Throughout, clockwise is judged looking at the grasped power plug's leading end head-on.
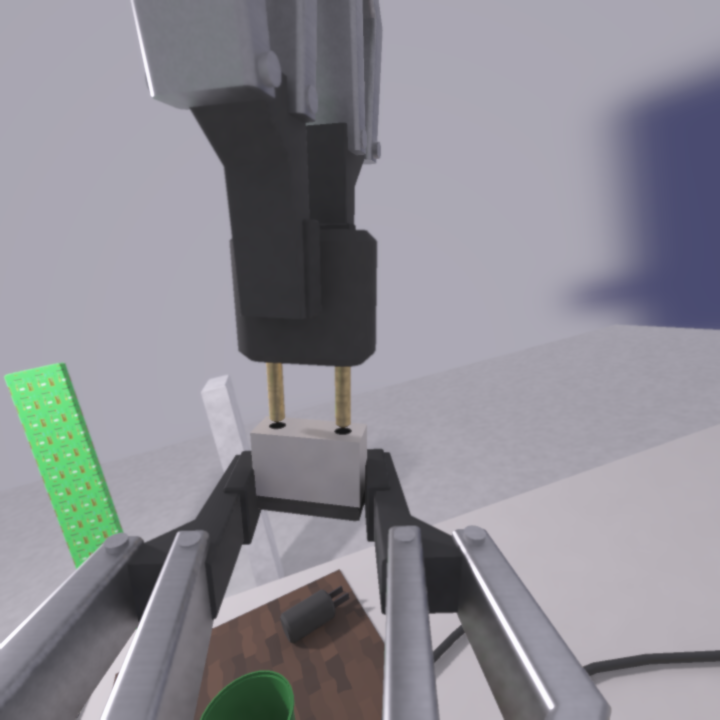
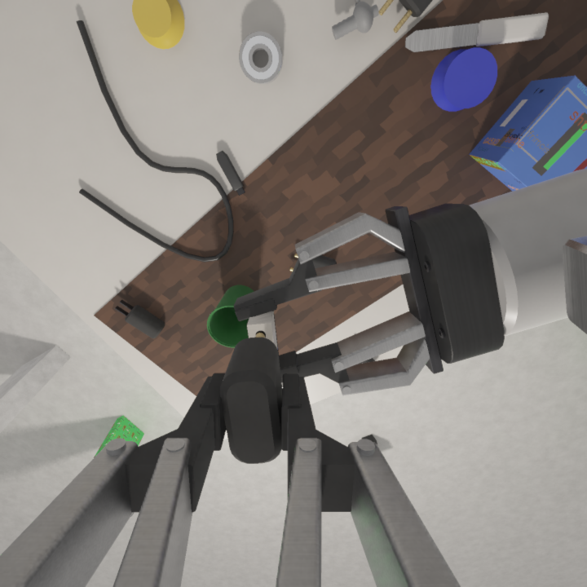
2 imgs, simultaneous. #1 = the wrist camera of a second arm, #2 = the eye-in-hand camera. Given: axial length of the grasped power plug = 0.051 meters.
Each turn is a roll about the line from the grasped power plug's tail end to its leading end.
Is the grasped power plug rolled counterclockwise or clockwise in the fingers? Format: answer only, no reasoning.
clockwise
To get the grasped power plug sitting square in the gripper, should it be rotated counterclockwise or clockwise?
counterclockwise
